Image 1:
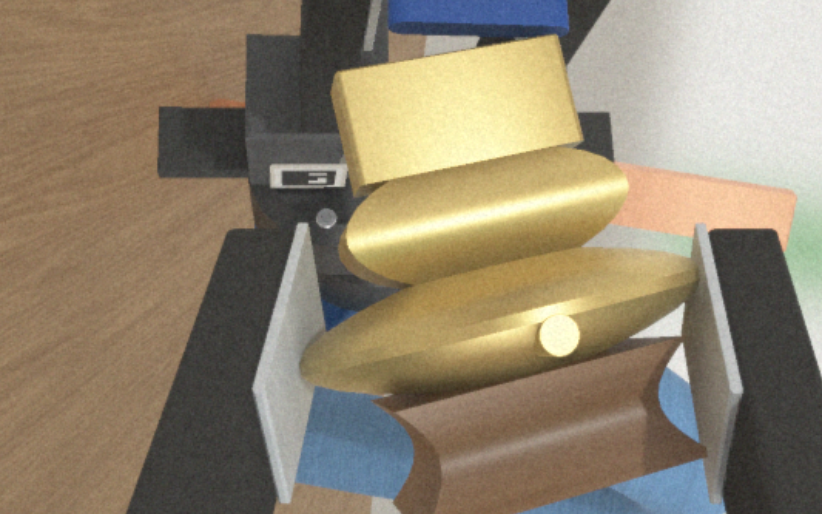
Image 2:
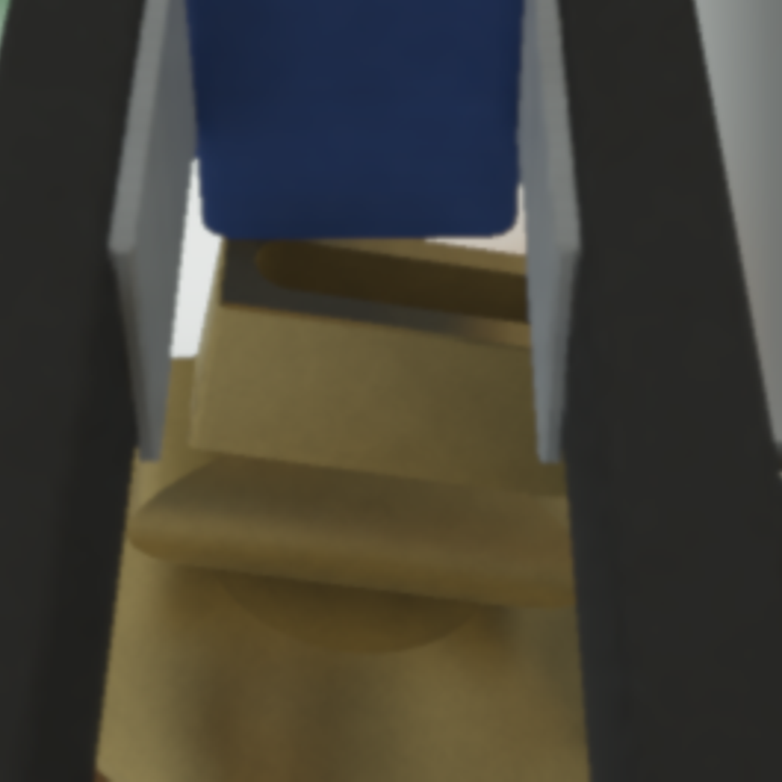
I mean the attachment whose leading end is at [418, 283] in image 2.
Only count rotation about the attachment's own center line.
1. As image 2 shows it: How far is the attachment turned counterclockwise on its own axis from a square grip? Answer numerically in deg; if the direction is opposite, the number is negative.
14.0
